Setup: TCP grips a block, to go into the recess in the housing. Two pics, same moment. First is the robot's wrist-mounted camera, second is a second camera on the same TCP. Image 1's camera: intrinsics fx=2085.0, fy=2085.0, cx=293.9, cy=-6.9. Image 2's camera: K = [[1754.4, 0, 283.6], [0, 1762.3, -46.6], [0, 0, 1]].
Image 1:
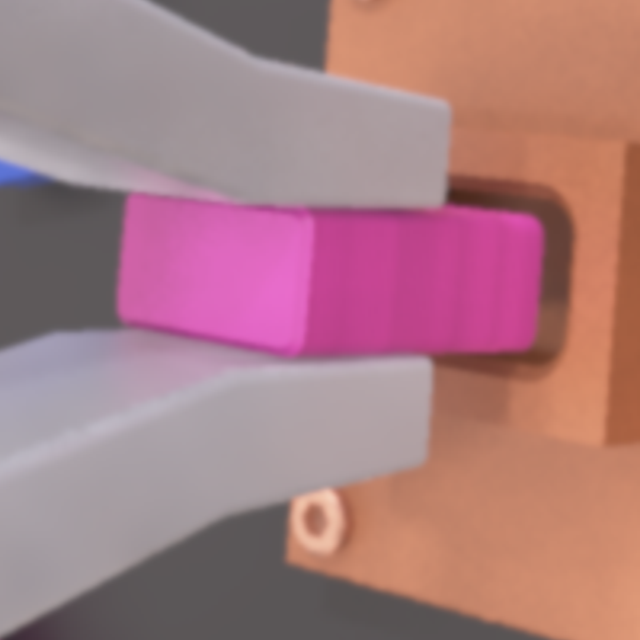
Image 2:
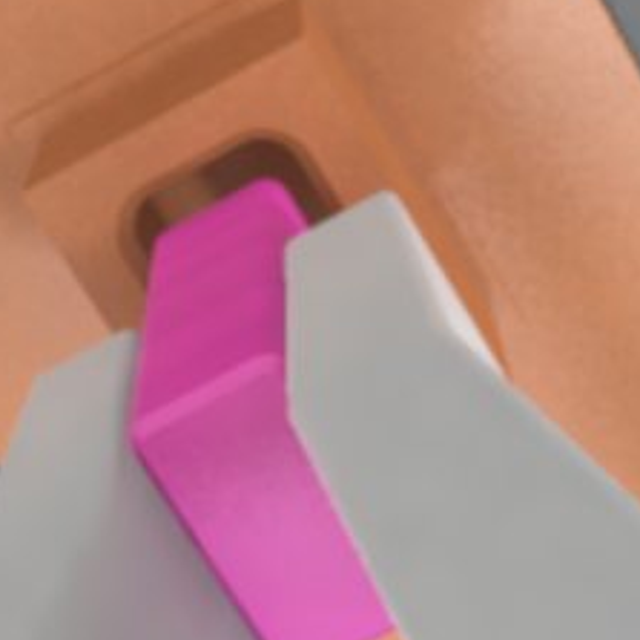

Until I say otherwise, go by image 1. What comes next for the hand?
It's lined up and straight, so guide it straight in.
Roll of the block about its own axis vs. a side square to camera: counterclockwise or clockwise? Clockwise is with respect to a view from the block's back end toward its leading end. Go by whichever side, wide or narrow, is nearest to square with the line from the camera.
clockwise
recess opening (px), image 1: (452, 270)
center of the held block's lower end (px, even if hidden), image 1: (449, 271)
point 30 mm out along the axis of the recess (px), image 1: (210, 270)
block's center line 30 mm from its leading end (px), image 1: (205, 268)
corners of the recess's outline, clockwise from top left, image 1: (359, 178), (567, 201), (555, 372), (346, 334)
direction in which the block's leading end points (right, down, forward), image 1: [0.68, 0.11, 0.73]
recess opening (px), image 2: (272, 296)
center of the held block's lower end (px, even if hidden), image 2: (277, 310)
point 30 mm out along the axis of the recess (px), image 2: (273, 506)
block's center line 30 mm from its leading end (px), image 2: (283, 525)
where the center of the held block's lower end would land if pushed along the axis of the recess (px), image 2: (277, 303)
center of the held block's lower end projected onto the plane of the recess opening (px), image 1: (458, 271)
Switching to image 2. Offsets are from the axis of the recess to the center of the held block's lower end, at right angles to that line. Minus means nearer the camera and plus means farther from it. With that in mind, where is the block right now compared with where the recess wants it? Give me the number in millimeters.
+0.6 mm
